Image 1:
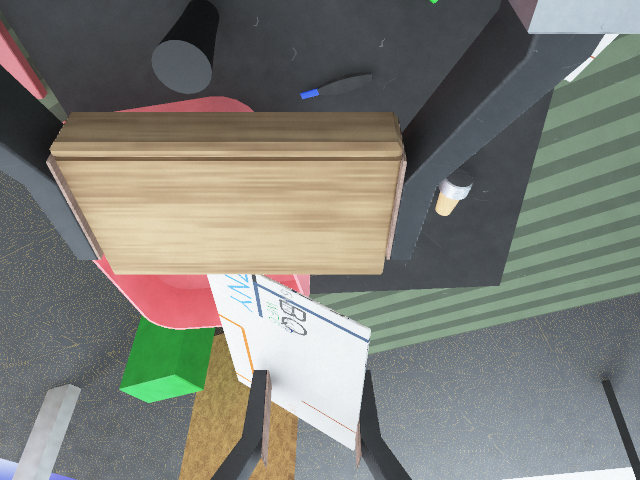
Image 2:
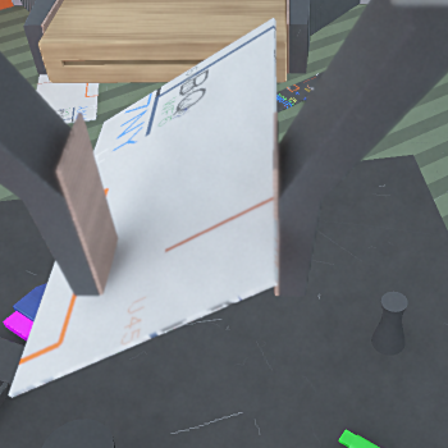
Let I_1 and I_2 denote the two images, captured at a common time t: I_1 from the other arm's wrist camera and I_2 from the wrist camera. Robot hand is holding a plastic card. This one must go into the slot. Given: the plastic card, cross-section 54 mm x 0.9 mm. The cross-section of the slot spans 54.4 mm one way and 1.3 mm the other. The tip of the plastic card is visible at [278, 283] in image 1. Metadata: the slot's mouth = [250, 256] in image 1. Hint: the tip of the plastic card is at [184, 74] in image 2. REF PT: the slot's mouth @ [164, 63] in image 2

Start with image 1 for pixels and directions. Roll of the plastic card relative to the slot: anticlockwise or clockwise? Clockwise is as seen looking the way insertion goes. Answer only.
Anticlockwise

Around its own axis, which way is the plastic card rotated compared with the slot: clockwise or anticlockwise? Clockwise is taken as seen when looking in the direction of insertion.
Anticlockwise

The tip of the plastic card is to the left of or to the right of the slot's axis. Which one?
Right

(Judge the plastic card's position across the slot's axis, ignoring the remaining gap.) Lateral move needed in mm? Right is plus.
-6.1 mm

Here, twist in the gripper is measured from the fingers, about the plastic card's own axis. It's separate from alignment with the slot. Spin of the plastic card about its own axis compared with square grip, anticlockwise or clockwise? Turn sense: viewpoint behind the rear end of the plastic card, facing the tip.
Anticlockwise

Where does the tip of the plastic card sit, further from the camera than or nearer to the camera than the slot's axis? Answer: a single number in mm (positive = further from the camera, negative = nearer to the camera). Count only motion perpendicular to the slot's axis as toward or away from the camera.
-2.8

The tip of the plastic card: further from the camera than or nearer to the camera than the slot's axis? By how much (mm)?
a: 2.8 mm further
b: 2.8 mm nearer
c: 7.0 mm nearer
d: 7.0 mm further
b
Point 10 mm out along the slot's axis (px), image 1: [254, 280]
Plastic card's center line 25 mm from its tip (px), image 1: [284, 332]
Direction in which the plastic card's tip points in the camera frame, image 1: [-0.01, -0.67, -0.75]
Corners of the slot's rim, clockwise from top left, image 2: [66, 61], [263, 60], [263, 65], [67, 65]
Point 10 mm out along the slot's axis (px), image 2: [159, 82]
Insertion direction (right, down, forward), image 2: [0.00, -0.72, 0.70]
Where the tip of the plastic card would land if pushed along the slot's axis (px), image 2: [188, 57]
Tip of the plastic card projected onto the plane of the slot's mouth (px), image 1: [275, 261]

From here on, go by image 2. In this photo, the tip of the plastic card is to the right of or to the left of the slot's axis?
Right
